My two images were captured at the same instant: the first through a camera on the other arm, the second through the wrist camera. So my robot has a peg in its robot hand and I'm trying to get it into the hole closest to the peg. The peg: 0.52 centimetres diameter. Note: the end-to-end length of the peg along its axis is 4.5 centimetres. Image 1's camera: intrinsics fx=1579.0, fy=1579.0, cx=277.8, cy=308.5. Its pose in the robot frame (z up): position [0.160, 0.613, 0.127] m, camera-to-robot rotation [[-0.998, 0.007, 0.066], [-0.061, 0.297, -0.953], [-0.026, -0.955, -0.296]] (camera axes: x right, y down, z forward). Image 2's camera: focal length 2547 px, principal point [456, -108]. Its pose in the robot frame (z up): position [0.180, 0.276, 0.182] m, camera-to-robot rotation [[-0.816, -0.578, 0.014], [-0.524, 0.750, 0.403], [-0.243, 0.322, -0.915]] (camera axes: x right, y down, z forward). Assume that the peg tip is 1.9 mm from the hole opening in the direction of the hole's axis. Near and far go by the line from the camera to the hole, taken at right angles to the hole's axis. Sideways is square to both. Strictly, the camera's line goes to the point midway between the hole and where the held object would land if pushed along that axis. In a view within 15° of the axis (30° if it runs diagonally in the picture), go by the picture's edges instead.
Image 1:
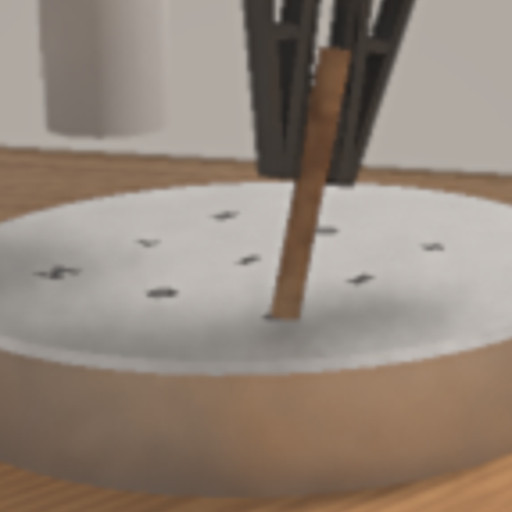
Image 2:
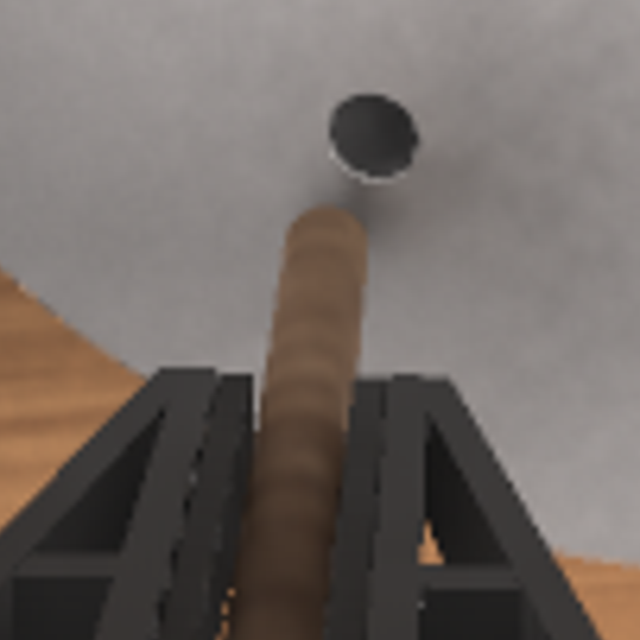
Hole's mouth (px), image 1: [278, 315]
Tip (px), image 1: [284, 317]
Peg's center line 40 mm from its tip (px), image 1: [328, 82]
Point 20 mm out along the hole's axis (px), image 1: [275, 203]
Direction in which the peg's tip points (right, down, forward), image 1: [-0.18, 0.97, 0.18]
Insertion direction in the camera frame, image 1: [0.03, 0.95, 0.30]
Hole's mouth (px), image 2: [372, 137]
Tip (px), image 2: [326, 244]
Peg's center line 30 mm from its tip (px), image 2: [293, 519]
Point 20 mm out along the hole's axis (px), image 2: [271, 289]
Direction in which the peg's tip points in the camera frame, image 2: [0.01, -0.33, 0.94]
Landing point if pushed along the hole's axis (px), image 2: [335, 230]
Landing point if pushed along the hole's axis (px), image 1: [284, 327]
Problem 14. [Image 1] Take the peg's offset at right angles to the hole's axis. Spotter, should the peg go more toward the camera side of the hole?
No
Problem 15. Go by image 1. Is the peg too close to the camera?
Yes.
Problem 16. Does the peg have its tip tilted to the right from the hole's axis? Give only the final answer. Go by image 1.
No
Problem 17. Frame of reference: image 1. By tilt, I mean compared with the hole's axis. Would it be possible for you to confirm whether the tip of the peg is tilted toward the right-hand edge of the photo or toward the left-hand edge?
It is tilted toward the left-hand edge.
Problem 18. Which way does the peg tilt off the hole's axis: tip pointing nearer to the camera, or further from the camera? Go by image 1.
Nearer
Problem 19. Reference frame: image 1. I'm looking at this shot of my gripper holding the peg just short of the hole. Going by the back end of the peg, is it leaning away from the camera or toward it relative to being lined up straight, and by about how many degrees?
Away from the camera, 7°
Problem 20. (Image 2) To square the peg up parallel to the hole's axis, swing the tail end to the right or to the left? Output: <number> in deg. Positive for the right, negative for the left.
-12
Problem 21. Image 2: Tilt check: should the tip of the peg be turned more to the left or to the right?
right
